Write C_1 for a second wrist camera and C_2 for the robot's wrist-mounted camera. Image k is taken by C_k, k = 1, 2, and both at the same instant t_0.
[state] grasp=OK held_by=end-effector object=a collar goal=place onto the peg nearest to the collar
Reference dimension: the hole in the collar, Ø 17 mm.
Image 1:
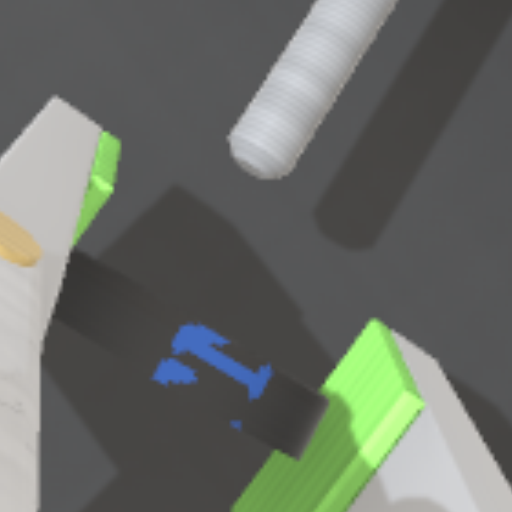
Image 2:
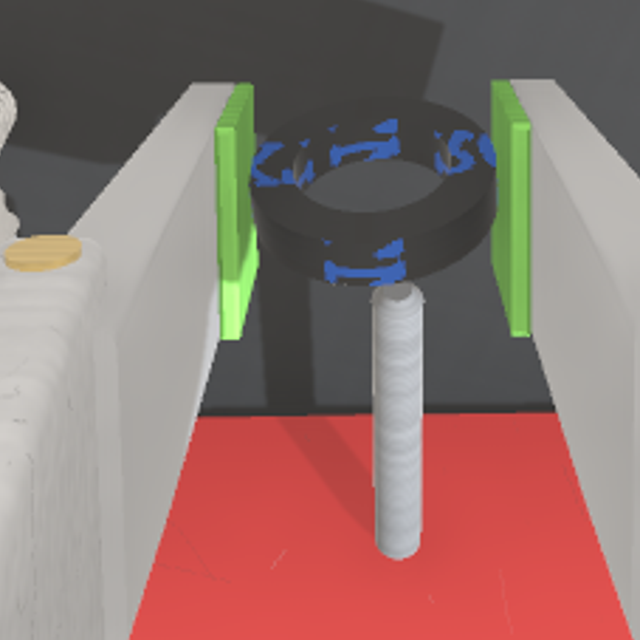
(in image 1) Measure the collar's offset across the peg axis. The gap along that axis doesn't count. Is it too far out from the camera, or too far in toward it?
Too far in toward the camera, 0.8 mm.
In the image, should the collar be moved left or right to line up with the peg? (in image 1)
Left
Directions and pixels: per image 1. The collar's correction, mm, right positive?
-2.6 mm
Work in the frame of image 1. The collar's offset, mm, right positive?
2.6 mm
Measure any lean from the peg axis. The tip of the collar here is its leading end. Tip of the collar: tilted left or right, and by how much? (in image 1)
Left by 3°
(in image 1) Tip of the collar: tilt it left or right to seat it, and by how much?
Right by 3°
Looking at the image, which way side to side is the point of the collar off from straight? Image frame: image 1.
Left
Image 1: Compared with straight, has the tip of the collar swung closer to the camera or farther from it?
closer
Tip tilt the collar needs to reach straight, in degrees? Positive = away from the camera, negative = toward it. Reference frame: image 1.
+4°
